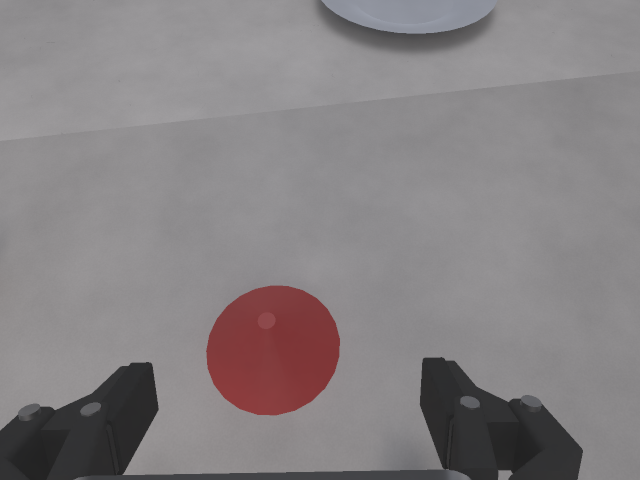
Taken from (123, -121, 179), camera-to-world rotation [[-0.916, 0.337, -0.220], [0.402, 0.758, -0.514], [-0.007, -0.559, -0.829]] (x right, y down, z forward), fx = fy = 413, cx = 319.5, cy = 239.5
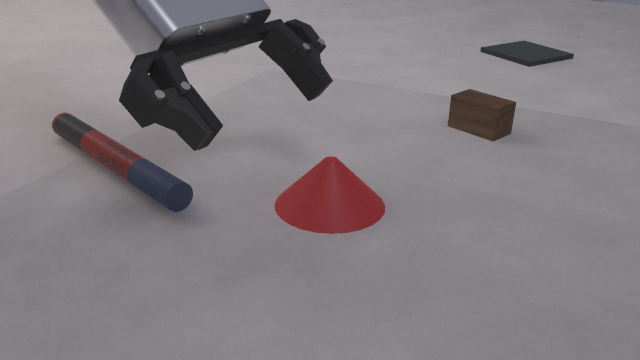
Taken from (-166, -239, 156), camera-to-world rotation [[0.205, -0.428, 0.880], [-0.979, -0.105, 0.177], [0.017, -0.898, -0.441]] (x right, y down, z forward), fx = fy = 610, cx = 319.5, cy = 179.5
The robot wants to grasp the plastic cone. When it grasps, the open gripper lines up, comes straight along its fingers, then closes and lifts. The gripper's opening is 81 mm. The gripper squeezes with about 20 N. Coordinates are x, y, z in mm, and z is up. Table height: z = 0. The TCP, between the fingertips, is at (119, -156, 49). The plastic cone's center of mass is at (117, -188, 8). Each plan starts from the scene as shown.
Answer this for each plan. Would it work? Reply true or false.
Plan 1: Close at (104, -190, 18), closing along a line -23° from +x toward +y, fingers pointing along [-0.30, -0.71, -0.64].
false
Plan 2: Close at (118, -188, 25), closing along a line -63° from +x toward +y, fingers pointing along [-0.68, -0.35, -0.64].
false
